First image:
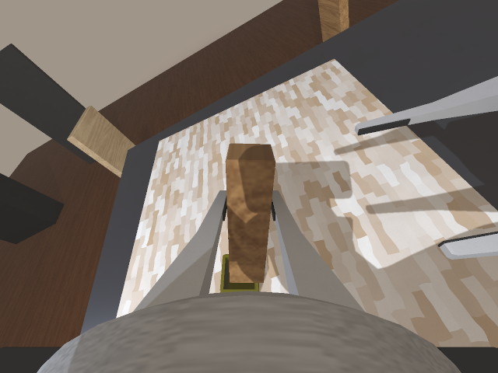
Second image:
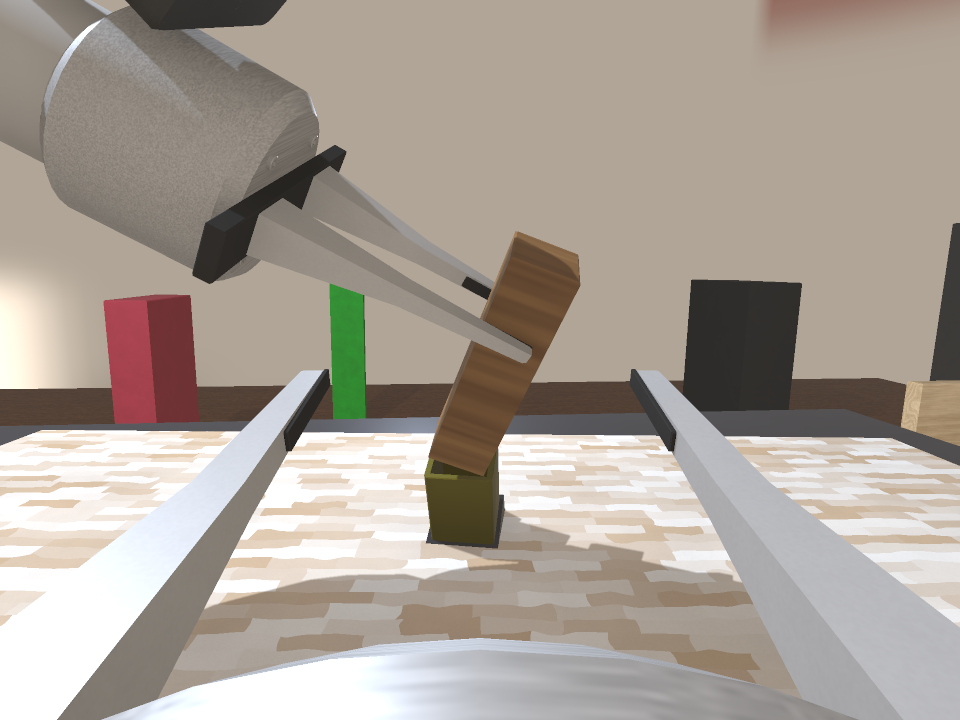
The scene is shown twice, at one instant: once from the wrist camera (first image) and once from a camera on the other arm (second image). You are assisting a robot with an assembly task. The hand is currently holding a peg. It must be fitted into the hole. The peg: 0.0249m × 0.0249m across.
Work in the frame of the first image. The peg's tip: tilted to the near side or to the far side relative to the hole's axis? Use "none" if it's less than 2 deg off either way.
near side

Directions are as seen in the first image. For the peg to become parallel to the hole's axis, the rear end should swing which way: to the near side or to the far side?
near side

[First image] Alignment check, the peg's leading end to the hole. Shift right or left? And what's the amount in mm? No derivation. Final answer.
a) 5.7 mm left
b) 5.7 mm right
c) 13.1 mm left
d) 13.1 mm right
a

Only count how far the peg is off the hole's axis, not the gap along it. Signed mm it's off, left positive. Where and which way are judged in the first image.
-5.7 mm

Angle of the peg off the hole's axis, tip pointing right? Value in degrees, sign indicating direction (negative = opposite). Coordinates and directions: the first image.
-3

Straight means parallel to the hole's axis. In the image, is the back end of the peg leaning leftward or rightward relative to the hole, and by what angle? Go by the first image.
Rightward, 3°
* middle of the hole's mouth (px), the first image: (239, 272)
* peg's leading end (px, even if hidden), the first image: (246, 268)
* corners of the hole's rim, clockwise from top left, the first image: (225, 257), (255, 257), (255, 289), (223, 289)
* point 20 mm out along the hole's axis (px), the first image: (239, 264)
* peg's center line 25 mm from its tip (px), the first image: (247, 246)
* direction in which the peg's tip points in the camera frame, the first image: [-0.03, 0.86, 0.52]
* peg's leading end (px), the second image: (459, 448)
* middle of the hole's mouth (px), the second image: (462, 455)
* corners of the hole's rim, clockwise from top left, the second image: (440, 436), (492, 439), (486, 476), (430, 473)
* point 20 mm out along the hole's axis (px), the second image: (460, 421)
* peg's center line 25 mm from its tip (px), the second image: (478, 407)
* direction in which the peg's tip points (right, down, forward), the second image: [-0.33, 0.77, 0.55]
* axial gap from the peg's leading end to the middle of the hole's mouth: 9.6 mm
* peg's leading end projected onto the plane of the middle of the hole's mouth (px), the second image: (460, 464)
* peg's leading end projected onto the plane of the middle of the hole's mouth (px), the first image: (246, 272)

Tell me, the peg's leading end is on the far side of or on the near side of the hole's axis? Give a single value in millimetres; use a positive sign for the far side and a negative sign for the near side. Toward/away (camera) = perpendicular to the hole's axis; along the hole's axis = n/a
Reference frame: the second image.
-5.6

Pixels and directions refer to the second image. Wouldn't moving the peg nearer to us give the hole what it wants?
No
